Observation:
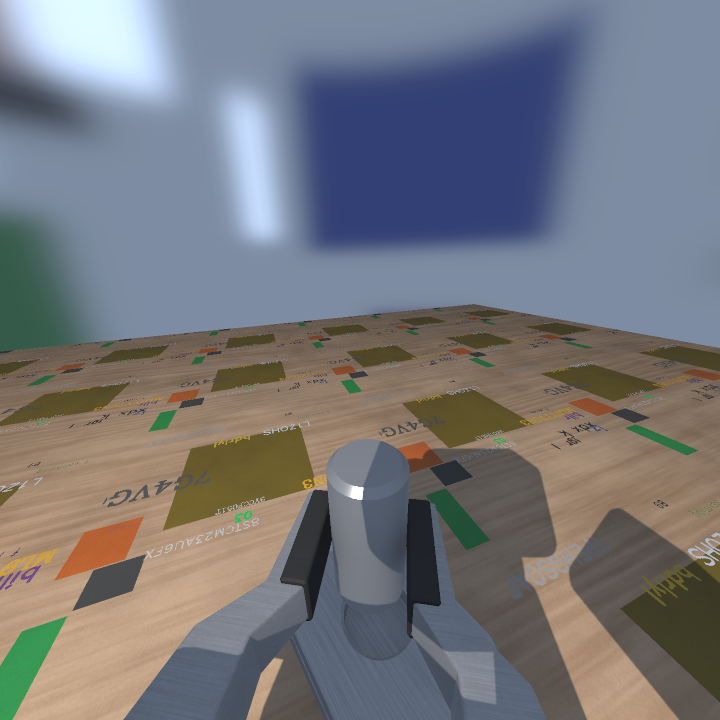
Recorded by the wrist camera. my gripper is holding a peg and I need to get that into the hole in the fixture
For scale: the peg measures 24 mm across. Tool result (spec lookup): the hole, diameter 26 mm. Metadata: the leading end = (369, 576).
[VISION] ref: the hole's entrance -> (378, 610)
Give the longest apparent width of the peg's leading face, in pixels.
62 px
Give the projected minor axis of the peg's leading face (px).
57 px
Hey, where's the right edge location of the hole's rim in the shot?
(412, 610)
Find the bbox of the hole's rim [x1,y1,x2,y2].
[343, 574, 412, 656]
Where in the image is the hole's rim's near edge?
(379, 656)
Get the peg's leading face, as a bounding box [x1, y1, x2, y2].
[341, 548, 398, 610]
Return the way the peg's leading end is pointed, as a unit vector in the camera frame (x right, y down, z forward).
[0.03, 0.93, 0.35]
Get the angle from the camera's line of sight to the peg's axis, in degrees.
31°
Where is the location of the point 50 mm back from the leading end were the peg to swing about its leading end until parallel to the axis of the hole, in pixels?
(366, 458)
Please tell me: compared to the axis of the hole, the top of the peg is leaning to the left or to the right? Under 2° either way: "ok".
ok
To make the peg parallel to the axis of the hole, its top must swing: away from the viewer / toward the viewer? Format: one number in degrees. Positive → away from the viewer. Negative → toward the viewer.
+1
